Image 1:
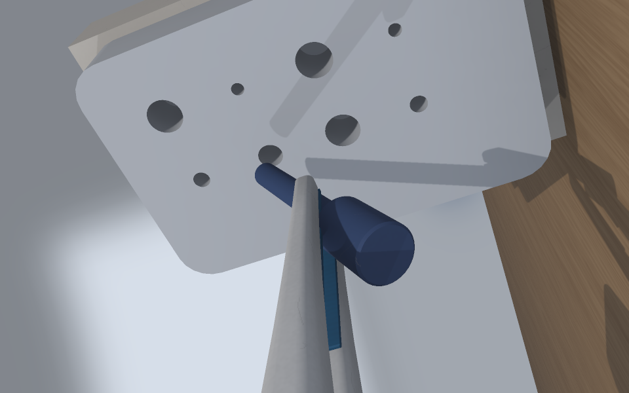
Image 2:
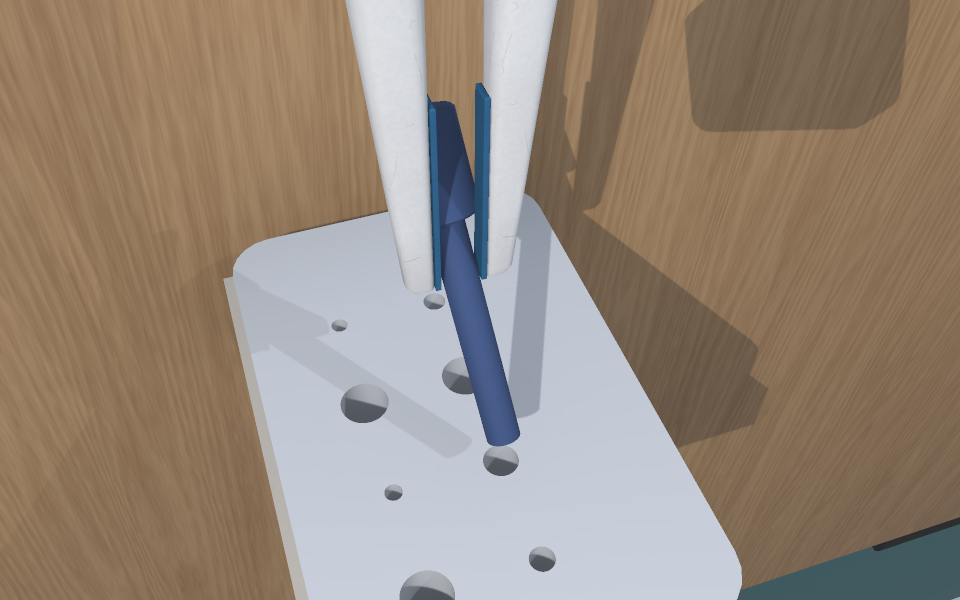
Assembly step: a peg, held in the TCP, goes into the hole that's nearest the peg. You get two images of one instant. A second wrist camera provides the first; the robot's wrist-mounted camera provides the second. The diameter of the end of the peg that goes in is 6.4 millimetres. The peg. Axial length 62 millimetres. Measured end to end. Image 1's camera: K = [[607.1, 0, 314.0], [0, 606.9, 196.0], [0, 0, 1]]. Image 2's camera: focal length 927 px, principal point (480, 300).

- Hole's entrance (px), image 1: (270, 155)
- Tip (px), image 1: (265, 174)
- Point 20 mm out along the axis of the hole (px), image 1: (266, 194)
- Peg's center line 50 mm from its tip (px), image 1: (354, 233)
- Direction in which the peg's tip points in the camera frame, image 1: [-0.42, -0.27, 0.87]
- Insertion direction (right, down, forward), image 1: [-0.01, -0.55, 0.83]
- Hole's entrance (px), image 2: (500, 460)
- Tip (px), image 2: (503, 436)
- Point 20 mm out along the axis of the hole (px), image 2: (503, 401)
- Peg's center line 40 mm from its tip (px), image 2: (450, 239)
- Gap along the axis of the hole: 9.7 mm
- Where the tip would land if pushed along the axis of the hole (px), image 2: (502, 463)
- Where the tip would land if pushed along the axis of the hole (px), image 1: (267, 156)
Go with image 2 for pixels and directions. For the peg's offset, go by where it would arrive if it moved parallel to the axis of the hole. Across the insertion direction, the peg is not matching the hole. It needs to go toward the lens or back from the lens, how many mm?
Back from the lens, 0.7 mm.
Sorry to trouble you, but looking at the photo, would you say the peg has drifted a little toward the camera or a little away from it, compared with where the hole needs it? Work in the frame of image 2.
toward
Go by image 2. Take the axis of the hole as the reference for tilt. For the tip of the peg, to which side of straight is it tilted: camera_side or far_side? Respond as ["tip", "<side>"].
["tip", "camera_side"]
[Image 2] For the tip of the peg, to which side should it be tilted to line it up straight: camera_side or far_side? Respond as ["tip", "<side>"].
["tip", "far_side"]
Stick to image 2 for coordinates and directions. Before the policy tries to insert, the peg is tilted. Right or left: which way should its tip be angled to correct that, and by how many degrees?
Left, 15.5 degrees
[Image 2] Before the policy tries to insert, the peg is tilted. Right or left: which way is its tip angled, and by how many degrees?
Right, 15.5 degrees
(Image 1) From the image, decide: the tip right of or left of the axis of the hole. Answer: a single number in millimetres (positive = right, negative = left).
-0.7
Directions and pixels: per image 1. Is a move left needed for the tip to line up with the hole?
No
